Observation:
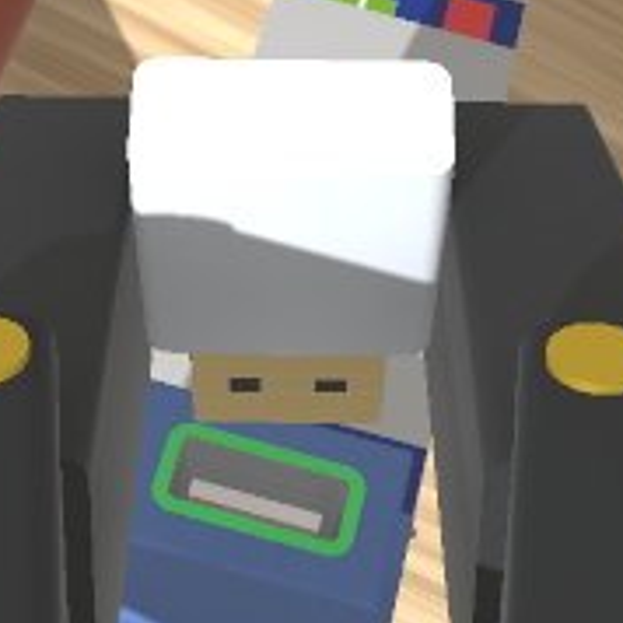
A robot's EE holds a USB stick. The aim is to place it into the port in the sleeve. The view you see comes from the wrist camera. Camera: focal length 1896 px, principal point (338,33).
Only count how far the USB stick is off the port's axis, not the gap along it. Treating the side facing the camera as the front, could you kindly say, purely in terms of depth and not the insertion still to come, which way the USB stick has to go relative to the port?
Toward the back

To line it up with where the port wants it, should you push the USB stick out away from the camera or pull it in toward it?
Push out

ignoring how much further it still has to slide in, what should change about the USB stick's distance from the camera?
make it farther

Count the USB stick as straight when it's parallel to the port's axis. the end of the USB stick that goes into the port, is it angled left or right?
right

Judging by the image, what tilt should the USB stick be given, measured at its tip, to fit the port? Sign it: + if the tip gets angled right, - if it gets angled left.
-6°

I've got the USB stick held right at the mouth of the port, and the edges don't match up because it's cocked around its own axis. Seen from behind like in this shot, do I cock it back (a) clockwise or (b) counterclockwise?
a

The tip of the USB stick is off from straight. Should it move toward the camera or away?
toward

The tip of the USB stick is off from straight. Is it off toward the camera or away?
away

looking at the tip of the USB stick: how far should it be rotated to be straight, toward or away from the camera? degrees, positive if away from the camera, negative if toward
-6°
